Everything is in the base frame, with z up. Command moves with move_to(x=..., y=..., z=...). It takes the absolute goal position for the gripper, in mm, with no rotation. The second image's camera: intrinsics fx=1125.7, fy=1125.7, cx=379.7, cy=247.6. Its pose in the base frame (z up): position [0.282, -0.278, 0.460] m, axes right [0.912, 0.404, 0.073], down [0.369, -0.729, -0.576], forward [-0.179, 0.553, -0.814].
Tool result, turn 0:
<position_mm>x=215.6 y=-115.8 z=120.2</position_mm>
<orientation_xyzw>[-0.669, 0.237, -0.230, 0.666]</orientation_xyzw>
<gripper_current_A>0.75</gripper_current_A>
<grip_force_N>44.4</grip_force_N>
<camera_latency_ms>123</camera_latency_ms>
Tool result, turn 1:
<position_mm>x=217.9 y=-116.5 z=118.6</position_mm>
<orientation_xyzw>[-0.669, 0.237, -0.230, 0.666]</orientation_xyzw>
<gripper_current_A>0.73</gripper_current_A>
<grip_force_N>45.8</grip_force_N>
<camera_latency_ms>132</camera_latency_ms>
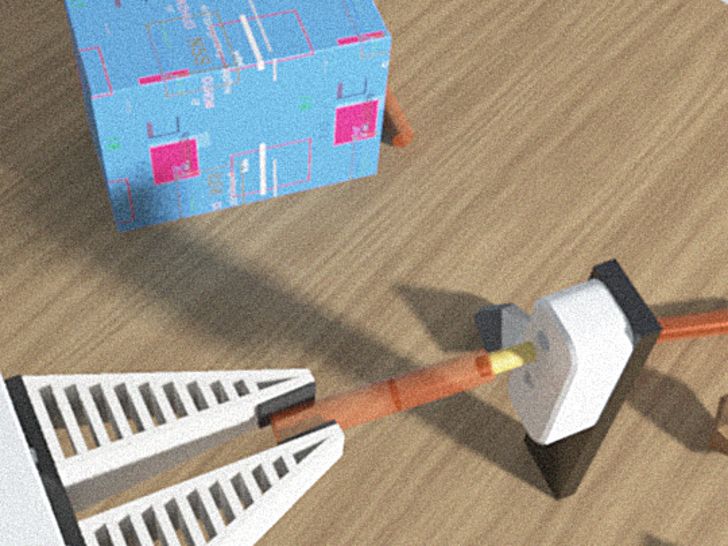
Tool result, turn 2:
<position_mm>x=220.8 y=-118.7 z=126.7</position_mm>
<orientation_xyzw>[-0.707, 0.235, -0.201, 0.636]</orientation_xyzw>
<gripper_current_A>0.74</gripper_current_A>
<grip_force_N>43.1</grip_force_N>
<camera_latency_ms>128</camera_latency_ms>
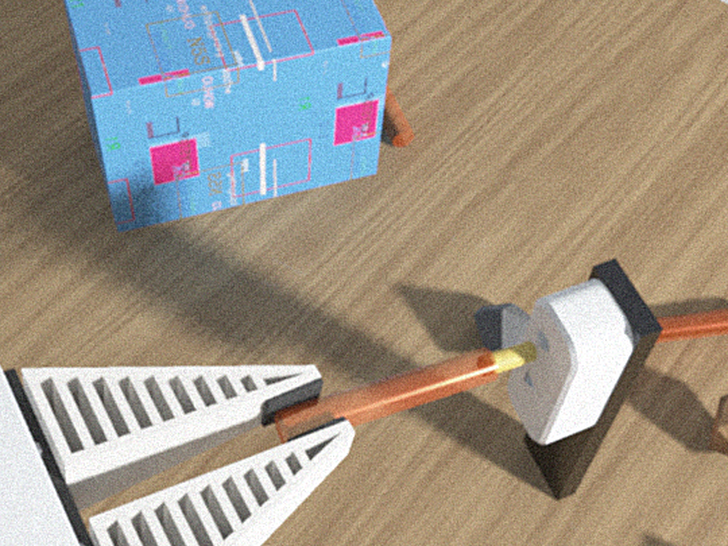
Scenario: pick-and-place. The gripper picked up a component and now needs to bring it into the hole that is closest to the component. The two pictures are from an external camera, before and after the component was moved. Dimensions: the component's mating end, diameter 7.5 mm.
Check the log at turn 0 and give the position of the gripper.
x=215.6 y=-115.8 z=120.2
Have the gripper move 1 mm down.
move_to(x=220.8, y=-118.7, z=125.7)
